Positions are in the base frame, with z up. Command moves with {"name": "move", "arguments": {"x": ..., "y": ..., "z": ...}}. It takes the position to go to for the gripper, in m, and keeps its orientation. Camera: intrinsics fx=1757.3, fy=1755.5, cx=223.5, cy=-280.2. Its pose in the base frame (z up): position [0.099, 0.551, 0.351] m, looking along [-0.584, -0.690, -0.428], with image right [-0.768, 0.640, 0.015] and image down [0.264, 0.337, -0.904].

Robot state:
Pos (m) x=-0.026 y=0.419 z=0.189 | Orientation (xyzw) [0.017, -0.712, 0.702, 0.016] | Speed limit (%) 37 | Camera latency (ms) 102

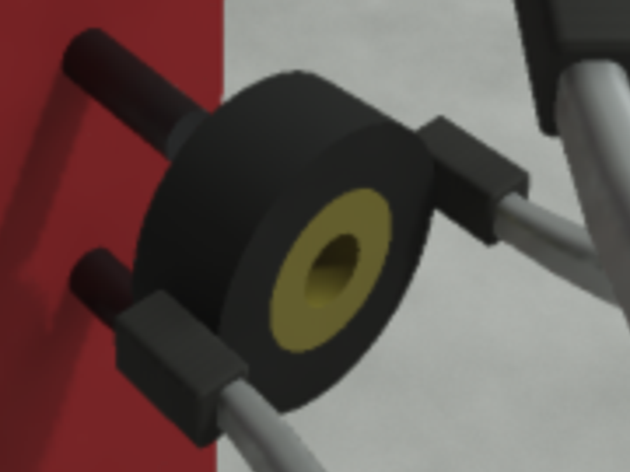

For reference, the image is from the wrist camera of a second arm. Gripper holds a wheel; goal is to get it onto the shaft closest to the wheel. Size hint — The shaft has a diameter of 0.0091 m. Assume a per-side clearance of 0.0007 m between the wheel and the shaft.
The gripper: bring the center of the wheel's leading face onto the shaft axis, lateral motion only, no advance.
{"name": "move", "arguments": {"x": -0.031, "y": 0.419, "z": 0.187}}
